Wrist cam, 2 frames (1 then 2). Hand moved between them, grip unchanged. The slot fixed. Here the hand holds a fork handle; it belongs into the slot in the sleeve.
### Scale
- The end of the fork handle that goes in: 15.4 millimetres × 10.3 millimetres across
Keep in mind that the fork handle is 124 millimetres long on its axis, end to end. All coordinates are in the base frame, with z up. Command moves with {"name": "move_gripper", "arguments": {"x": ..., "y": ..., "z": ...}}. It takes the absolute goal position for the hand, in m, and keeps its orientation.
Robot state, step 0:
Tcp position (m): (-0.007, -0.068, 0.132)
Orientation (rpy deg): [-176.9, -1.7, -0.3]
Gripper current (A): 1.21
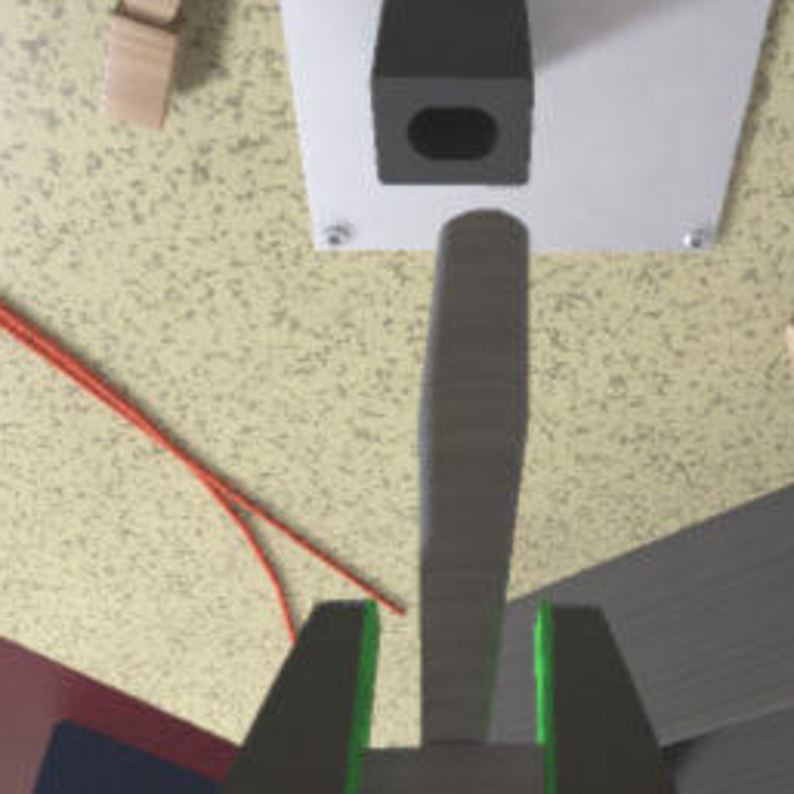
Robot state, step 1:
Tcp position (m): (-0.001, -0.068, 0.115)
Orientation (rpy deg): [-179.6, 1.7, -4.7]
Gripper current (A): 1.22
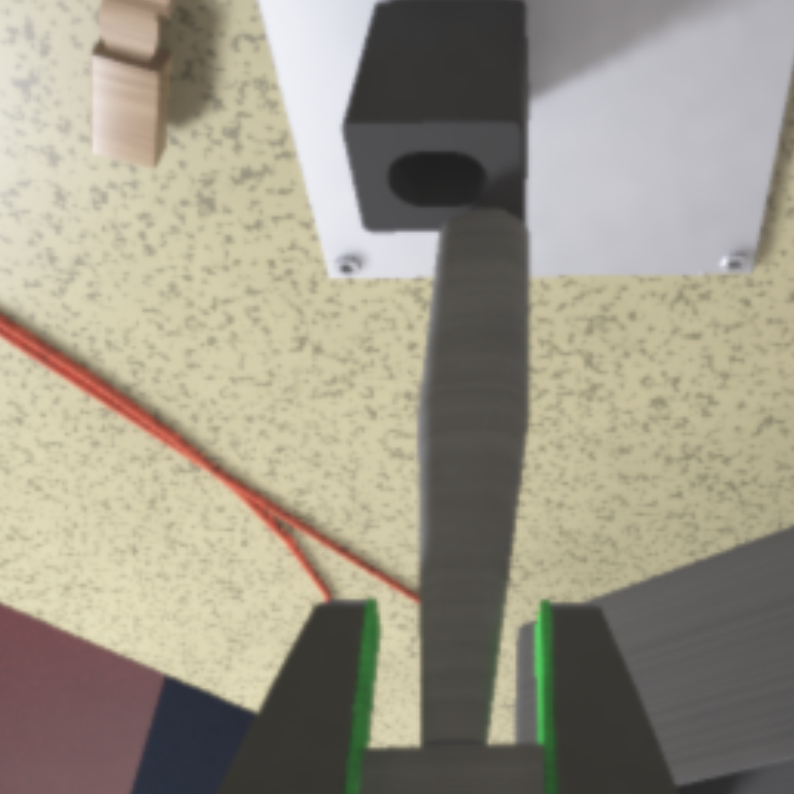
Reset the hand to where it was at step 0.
{"name": "move_gripper", "arguments": {"x": -0.007, "y": -0.068, "z": 0.132}}
